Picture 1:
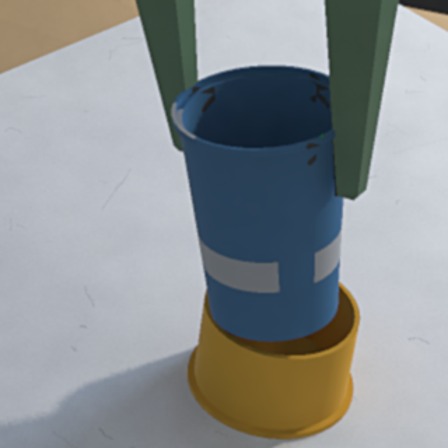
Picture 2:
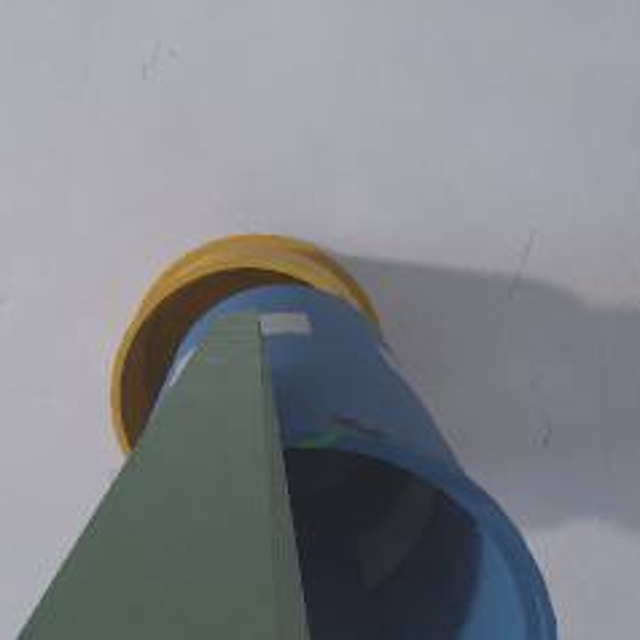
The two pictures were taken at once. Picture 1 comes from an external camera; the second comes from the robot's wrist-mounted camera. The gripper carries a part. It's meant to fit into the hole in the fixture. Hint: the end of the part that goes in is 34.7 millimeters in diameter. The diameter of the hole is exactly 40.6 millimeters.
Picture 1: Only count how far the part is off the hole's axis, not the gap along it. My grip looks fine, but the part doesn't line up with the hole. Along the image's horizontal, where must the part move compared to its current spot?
To the right of it.
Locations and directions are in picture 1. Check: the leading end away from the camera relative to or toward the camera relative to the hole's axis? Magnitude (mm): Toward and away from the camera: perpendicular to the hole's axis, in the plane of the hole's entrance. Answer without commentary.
Toward, 5.4 mm
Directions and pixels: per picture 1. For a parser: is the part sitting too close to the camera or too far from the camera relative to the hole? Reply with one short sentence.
It is too close to the camera.
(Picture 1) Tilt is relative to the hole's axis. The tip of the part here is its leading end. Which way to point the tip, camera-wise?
Away from the camera.
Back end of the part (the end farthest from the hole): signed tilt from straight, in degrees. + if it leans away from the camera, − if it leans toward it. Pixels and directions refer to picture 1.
5°
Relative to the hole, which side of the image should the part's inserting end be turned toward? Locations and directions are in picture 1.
Left
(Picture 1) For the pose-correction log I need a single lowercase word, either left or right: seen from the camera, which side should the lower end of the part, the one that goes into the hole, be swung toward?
left
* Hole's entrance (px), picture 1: (282, 307)
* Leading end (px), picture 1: (273, 305)
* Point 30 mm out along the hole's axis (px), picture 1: (296, 221)
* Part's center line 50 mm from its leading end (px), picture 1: (264, 146)
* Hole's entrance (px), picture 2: (248, 397)
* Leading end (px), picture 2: (284, 394)
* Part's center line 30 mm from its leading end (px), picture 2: (291, 494)
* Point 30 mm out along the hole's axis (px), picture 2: (235, 450)
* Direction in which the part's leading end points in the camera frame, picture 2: [0.00, -0.20, 0.98]
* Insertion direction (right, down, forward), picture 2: [0.05, 0.00, 1.00]
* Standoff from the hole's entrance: 4.6 mm
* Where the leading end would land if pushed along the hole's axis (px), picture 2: (284, 388)
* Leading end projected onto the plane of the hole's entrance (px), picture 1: (271, 318)
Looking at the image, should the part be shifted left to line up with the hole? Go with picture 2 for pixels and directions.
Yes
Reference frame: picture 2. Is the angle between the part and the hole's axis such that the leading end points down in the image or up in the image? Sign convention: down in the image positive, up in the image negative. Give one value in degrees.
-11
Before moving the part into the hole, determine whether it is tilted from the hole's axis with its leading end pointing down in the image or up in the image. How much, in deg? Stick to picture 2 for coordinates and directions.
Up, 11°
